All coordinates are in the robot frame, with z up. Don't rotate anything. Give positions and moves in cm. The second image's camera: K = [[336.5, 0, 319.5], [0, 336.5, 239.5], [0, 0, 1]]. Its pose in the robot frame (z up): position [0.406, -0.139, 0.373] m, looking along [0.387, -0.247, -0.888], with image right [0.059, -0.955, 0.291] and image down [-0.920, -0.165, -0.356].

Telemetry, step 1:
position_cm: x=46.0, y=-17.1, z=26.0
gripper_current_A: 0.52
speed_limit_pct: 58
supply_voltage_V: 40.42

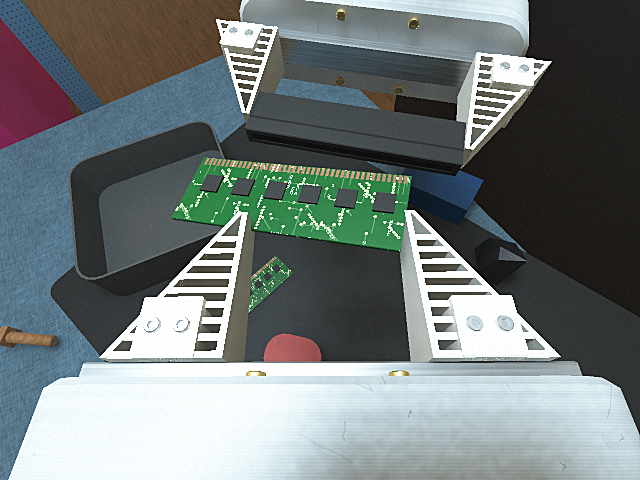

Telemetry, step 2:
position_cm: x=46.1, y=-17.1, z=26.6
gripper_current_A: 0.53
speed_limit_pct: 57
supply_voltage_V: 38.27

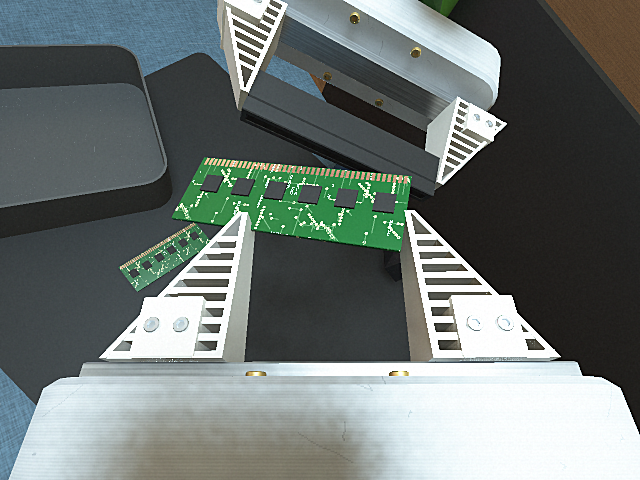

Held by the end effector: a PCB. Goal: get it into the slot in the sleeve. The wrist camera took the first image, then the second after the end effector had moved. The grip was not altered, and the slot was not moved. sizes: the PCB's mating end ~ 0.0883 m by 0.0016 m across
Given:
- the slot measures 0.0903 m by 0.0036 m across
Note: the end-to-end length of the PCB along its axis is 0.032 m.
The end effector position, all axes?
x=46.1, y=-17.1, z=26.6

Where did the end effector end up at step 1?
x=46.0, y=-17.1, z=26.0
